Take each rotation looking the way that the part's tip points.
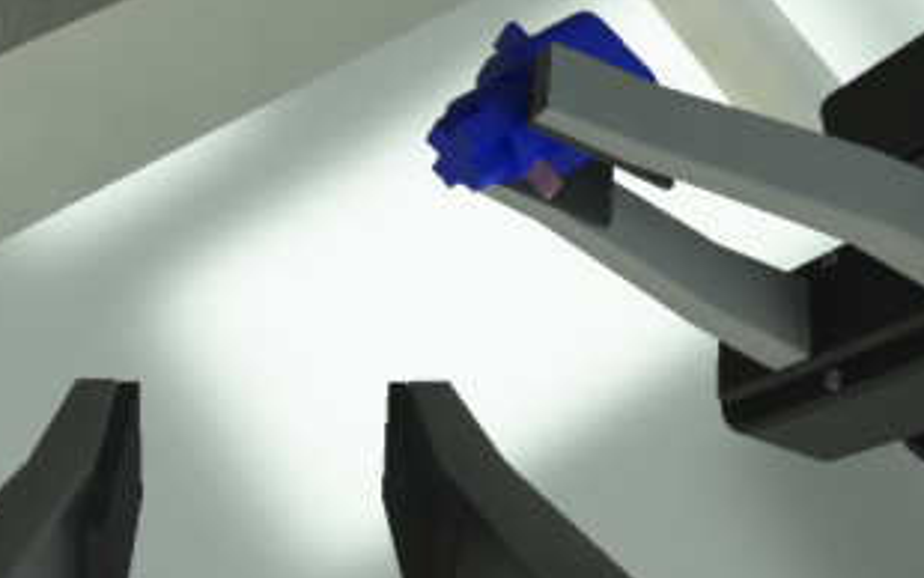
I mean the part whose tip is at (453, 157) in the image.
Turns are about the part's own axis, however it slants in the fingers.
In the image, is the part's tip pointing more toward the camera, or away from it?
toward

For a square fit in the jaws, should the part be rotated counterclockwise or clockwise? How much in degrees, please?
counterclockwise, 12°
